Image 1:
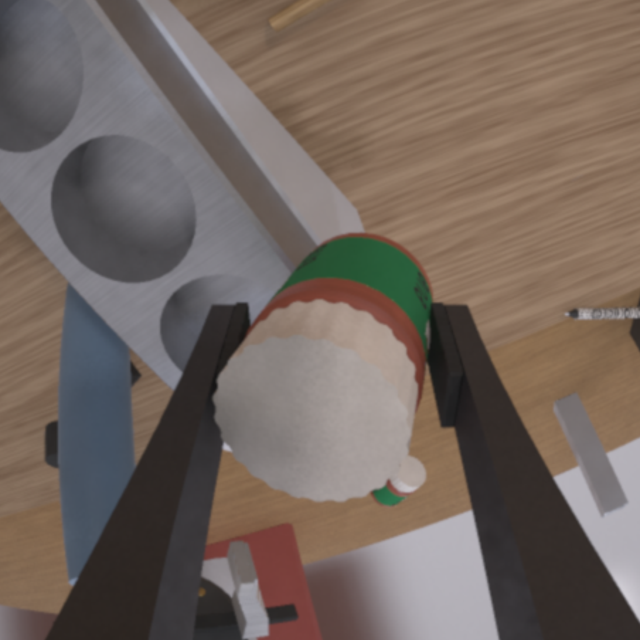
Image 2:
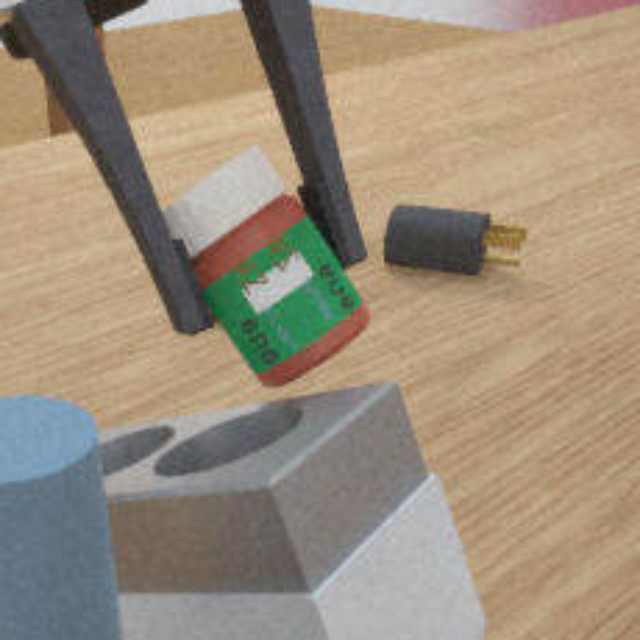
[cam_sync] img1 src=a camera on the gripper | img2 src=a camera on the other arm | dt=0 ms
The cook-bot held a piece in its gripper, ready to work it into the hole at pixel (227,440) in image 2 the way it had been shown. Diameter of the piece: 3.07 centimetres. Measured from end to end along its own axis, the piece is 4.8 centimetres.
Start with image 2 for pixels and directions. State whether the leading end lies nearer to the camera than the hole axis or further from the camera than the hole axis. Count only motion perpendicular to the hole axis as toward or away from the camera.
Further

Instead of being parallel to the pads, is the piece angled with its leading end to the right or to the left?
Right

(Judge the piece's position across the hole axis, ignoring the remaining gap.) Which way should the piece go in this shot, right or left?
It should go left.

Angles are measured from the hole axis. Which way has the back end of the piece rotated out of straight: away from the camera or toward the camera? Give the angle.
Away from the camera, 5°

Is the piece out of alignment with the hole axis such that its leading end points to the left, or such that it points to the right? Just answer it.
Right

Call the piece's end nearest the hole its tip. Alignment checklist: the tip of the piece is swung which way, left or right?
right
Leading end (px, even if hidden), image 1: (363, 297)
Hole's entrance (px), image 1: (229, 338)
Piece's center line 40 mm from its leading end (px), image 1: (321, 396)
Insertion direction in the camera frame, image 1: [-0.07, -0.51, 0.85]
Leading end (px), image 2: (320, 356)
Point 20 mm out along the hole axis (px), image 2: (194, 356)
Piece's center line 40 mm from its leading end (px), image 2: (225, 213)
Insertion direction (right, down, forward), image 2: [0.36, 0.89, 0.29]
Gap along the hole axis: 5 mm
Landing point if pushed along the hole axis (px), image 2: (327, 376)
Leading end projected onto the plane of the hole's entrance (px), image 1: (362, 285)

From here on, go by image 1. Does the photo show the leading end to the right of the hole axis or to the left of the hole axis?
Right

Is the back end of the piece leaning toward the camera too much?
Yes
